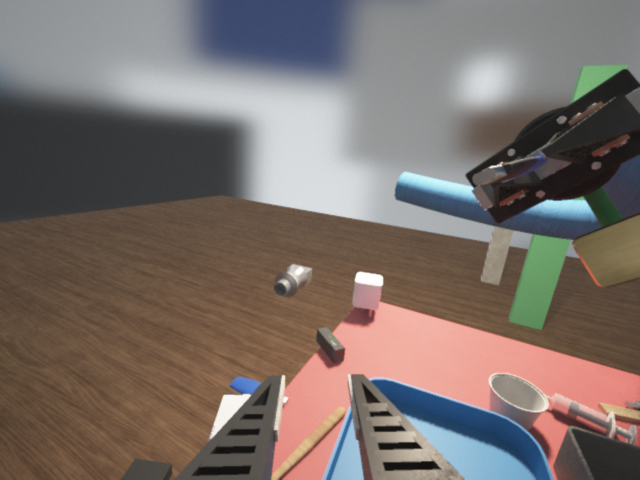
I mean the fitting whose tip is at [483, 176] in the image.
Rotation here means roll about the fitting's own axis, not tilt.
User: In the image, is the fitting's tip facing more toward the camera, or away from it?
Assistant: Toward
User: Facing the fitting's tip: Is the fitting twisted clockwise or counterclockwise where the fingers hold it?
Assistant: Clockwise
